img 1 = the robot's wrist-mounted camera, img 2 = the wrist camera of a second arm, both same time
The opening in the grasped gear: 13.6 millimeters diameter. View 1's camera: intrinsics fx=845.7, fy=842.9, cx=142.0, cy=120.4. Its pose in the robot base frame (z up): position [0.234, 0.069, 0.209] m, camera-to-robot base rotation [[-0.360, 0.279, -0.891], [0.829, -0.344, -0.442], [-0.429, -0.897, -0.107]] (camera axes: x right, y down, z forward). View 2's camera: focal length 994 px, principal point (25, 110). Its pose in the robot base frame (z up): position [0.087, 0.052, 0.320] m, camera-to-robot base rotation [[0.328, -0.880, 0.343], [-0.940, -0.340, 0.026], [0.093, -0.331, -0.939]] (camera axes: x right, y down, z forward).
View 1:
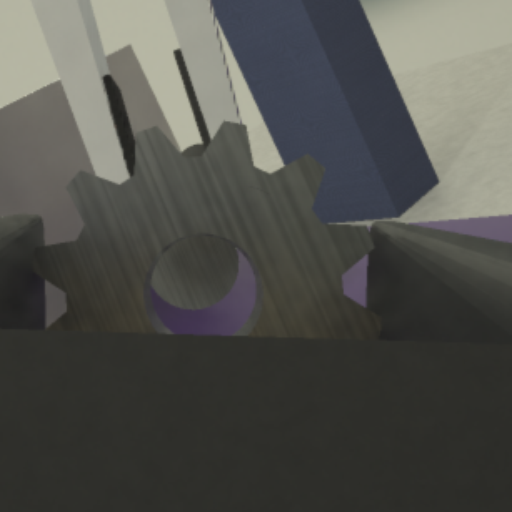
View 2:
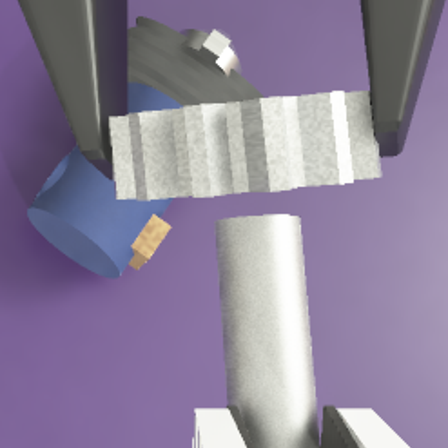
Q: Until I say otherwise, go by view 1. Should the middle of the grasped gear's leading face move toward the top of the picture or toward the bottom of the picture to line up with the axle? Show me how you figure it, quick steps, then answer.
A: Leading end at (203, 288), axle at (191, 263)
Gap along the axis ≈ 5.4 mm
Pushed straight on, it lands at (203, 280)
Its miss has a component of 16.5 px toward the bottom of the picture
Scale that way ≈ 7.34 px/mm
Offset = 16.5 / 7.34 = 2.2 mm
Final answer: up

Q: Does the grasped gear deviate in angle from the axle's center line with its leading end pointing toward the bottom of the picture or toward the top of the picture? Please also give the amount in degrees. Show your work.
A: Leading end at (203, 288)
10 mm back along its center line: (203, 292)
If it were straight, that would be at (202, 307)
The difference has a component of 15.1 px toward the top of the picture
At about 8.47 px/mm, that's 15.1 / 8.47 = 1.8 mm
Its tail end leans asin(1.8 / 10) = 10° that way, so its leading end points toward the bottom of the picture
Final answer: down, 10 deg
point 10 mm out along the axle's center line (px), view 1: (190, 278)
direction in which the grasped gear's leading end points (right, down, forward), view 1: [0.07, 0.15, 0.99]
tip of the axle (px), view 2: (256, 219)
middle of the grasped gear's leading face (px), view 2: (245, 186)
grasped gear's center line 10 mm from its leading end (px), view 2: (238, 122)
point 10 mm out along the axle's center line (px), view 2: (251, 154)
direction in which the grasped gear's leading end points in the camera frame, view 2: [0.10, 0.99, -0.05]
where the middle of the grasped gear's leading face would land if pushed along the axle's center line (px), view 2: (248, 221)

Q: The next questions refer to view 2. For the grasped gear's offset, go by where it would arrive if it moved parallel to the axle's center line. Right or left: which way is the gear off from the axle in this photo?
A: It's off to the left.
